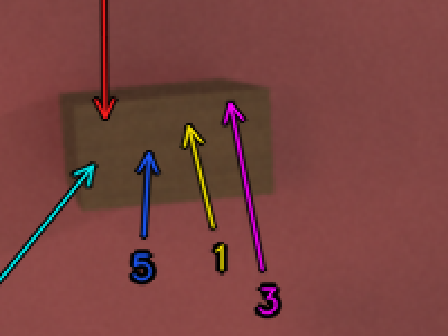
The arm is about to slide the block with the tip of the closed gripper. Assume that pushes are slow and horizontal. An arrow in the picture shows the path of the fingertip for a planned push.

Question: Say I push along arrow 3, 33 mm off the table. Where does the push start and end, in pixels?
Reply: From [262, 270] to [230, 103]

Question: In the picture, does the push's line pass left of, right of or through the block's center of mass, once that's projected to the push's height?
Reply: Right of it

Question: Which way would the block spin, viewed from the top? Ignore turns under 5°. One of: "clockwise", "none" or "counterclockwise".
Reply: counterclockwise
